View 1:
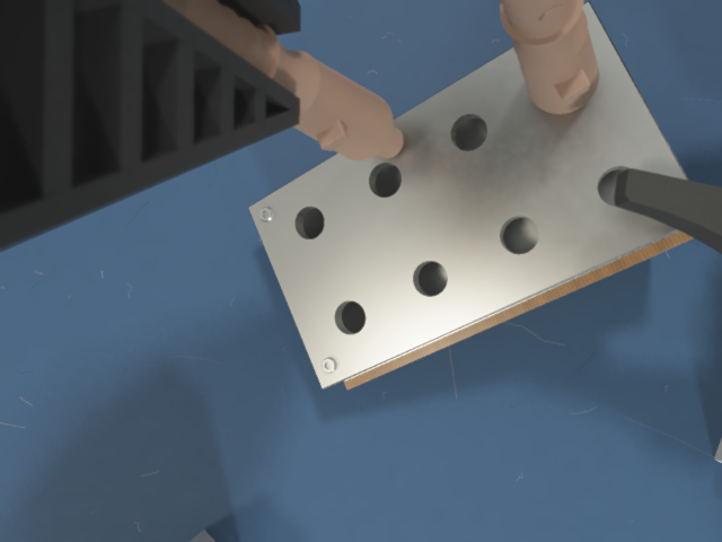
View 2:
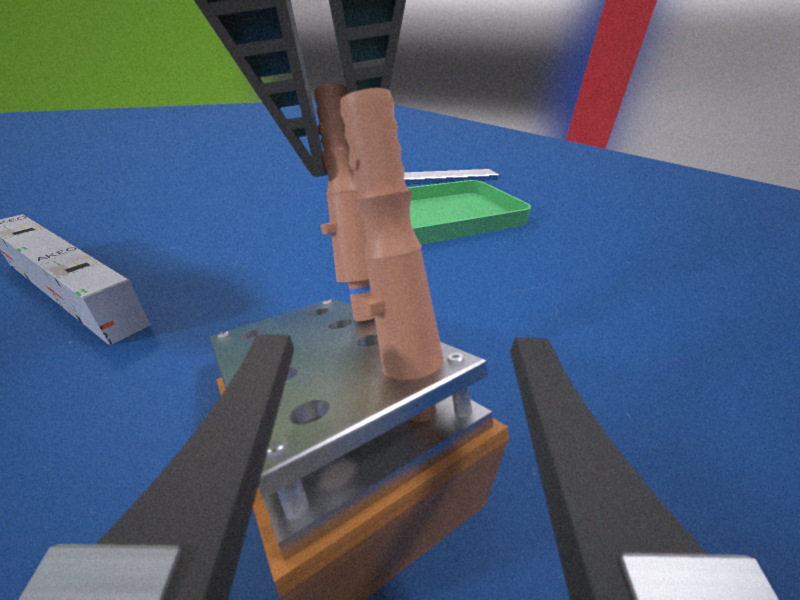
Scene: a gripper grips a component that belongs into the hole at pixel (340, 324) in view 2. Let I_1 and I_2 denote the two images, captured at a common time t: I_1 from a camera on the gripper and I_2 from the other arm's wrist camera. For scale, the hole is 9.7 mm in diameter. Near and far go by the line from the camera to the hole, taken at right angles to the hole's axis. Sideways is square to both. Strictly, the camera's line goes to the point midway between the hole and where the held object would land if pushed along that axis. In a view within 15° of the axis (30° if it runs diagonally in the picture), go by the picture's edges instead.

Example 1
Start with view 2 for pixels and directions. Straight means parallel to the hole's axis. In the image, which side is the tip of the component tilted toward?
Left
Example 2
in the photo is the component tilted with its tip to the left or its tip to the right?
left
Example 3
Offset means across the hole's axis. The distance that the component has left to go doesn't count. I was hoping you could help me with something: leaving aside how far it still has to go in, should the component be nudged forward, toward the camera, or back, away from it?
back
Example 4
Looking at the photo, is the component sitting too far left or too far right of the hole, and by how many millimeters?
Too far right, 9.8 mm
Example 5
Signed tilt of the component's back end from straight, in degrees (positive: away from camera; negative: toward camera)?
+5°
